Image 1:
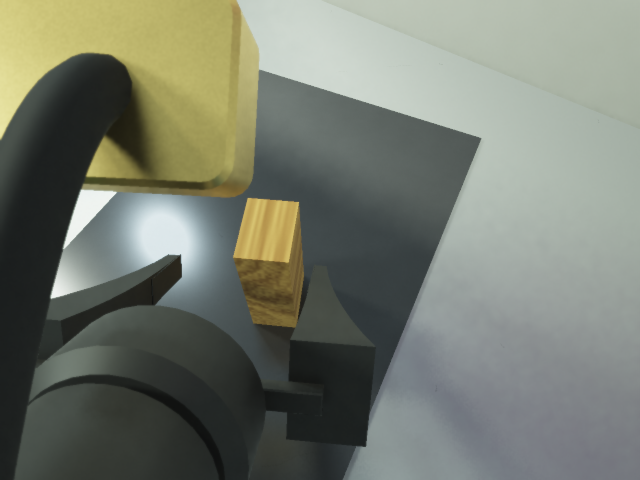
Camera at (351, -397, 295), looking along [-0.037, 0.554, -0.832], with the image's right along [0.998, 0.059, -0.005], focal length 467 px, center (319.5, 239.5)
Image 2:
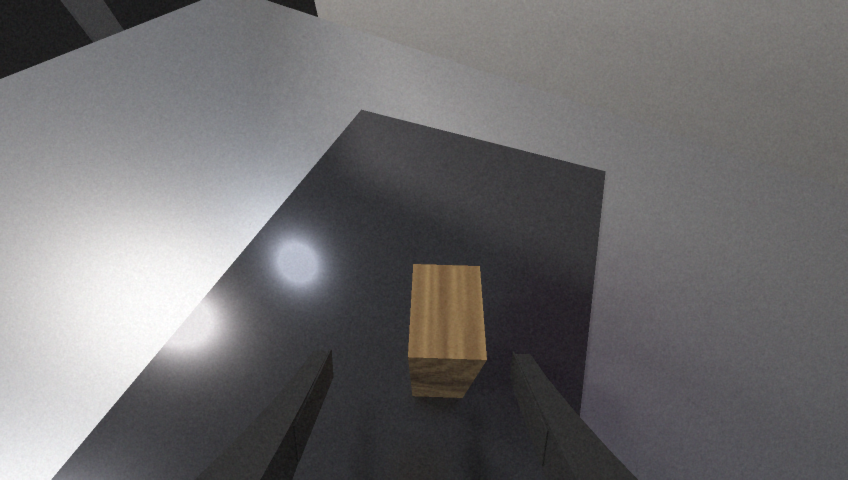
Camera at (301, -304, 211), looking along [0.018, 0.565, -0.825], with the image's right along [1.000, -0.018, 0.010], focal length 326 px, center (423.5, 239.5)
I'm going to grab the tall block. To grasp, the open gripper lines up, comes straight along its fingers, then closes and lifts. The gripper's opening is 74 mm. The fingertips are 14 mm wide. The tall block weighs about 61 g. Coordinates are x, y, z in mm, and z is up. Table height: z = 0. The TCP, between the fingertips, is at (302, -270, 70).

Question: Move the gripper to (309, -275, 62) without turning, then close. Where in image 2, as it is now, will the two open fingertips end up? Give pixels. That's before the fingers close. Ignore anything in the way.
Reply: (352, 380) and (526, 383)

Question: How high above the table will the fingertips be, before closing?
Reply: 62 mm

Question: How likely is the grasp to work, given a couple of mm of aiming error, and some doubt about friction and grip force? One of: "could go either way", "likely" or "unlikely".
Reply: unlikely

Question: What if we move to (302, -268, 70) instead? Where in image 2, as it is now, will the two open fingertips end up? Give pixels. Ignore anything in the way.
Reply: (333, 357) and (510, 360)

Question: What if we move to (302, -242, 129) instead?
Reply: (303, 223) and (539, 227)

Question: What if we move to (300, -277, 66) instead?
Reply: (329, 384) and (508, 387)
